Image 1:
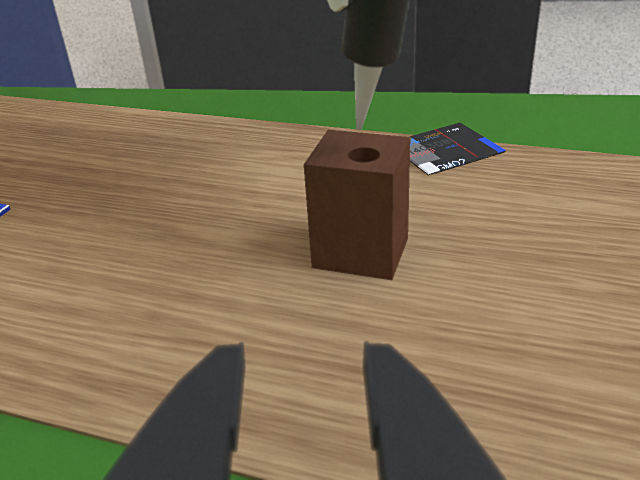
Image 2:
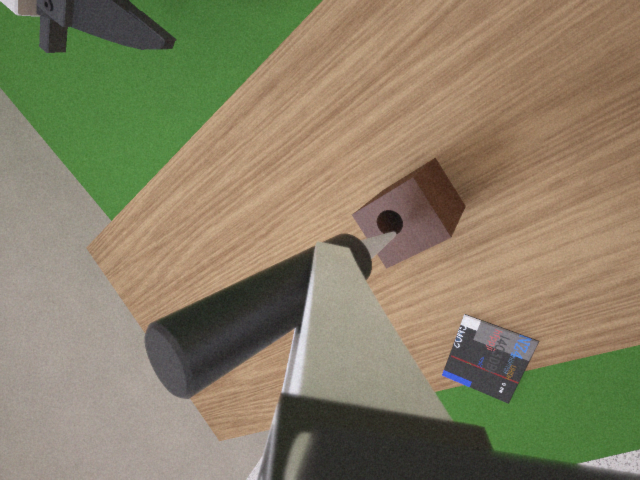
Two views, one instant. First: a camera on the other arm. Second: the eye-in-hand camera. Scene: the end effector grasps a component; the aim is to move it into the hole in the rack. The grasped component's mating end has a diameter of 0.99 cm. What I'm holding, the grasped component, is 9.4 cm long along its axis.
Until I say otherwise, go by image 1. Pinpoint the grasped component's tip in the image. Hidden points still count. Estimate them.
(358, 128)
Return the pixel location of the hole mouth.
(364, 154)
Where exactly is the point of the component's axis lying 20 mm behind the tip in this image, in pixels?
(366, 76)
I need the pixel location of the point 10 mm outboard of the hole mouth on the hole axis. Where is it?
(363, 127)
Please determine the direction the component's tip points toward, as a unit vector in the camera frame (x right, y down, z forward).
[-0.09, 0.69, 0.72]
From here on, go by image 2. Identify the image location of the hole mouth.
(389, 223)
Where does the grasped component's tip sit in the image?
(393, 234)
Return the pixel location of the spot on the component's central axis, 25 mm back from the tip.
(355, 255)
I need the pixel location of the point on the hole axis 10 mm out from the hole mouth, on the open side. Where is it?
(381, 231)
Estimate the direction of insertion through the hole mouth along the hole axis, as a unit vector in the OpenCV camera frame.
[0.44, -0.35, 0.83]
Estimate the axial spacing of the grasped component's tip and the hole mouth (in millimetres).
7.8
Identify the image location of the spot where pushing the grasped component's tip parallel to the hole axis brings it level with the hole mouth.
(399, 227)
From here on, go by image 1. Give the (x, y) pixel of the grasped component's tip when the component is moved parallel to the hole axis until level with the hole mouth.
(359, 149)
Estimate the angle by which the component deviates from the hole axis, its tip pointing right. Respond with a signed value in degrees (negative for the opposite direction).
-8.2
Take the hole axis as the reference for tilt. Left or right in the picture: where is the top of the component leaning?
Right
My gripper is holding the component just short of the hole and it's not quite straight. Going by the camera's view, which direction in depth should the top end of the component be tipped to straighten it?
Away from the camera
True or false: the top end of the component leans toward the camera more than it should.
True
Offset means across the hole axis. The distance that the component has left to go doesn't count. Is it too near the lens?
No
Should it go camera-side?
Yes.
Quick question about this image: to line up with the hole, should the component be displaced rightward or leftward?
It should be displaced rightward.
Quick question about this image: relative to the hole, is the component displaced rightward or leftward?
It's displaced leftward.
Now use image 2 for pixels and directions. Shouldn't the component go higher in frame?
Yes
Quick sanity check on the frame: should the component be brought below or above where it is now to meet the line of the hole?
Above
